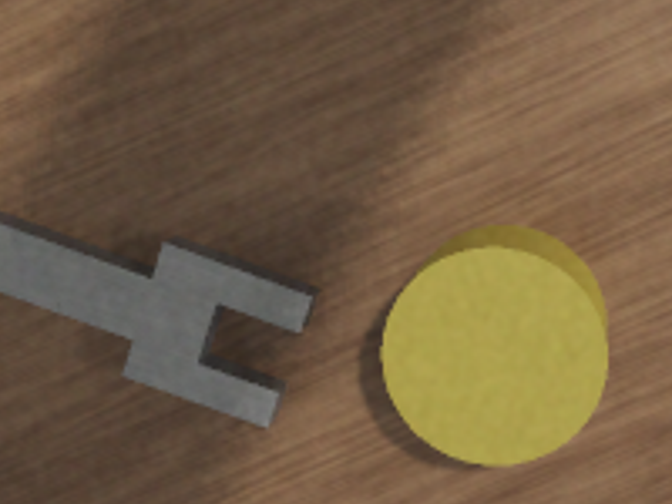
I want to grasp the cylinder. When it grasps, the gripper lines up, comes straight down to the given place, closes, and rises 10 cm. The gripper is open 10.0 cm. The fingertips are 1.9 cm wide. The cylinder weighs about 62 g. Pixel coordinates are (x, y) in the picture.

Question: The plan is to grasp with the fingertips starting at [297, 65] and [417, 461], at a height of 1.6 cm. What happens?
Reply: A finger catches its edge, and pushes it aside.
